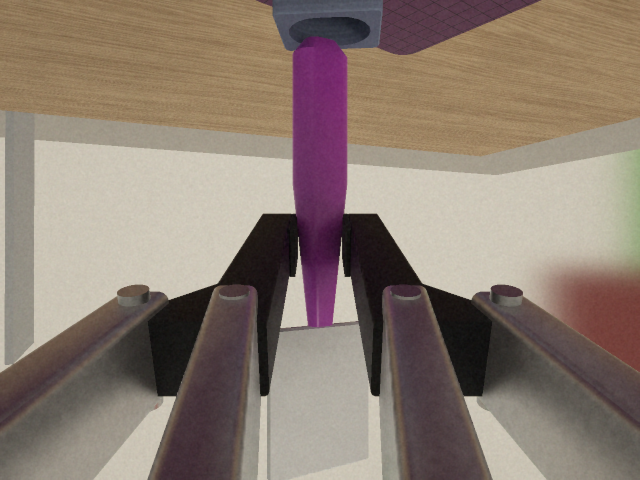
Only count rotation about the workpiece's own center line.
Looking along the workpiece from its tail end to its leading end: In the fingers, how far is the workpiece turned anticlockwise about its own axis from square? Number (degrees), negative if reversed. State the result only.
-27
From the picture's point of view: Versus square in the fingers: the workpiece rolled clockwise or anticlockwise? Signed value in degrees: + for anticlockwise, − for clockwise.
-27
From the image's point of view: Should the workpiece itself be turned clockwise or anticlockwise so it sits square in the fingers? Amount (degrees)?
27° anticlockwise
